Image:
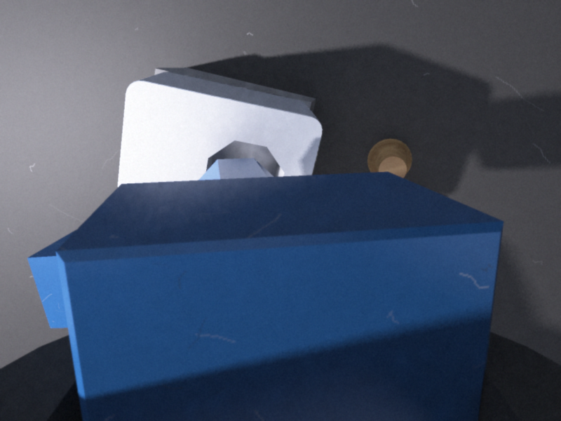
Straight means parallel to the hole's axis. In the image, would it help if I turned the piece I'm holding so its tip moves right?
Yes
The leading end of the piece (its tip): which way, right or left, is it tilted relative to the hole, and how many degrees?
Left, 5°
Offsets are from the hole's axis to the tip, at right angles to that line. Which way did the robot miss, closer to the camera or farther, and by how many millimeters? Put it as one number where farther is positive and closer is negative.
+1 mm
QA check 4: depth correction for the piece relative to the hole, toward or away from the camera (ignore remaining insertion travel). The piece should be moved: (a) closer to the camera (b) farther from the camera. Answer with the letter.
a
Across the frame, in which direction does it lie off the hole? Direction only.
left
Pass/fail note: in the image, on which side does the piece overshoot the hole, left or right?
Left
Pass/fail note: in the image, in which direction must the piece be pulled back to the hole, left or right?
Right
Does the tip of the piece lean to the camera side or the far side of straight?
It leans to the far side, by 7°.
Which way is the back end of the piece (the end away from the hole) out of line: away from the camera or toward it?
Toward it
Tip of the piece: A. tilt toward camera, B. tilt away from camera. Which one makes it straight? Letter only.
A
